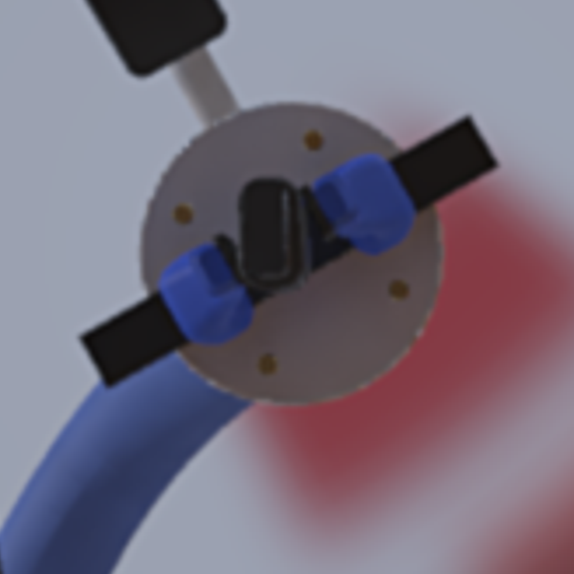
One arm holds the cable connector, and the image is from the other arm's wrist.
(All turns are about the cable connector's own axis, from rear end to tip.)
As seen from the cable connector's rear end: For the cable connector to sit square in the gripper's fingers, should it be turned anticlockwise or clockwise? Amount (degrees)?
Clockwise, 27°

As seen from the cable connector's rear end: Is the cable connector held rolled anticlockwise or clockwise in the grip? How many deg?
Anticlockwise, 27°

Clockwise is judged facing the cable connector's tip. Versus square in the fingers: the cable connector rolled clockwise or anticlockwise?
Clockwise
